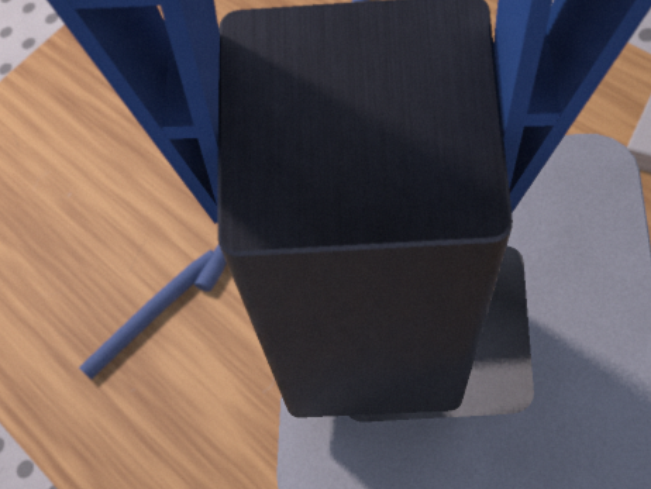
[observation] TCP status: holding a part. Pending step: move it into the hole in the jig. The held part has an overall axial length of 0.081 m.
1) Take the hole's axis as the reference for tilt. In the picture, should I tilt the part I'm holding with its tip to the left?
No
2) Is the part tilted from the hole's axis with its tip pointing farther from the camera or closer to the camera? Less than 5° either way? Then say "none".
farther
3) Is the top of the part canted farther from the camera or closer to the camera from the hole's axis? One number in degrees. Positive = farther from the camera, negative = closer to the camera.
-10
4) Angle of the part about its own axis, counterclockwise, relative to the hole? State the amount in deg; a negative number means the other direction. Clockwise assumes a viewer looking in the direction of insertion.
2
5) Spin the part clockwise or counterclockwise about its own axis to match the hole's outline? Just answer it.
clockwise
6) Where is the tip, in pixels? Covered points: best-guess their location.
(370, 331)
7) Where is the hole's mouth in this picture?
(434, 331)
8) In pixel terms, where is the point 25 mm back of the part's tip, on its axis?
(368, 285)
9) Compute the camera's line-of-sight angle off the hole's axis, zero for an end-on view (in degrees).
27
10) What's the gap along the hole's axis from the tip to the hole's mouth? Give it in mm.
7.7 mm
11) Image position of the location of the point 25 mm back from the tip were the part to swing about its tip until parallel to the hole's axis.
(343, 269)
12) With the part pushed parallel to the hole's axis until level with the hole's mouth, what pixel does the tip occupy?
(377, 347)
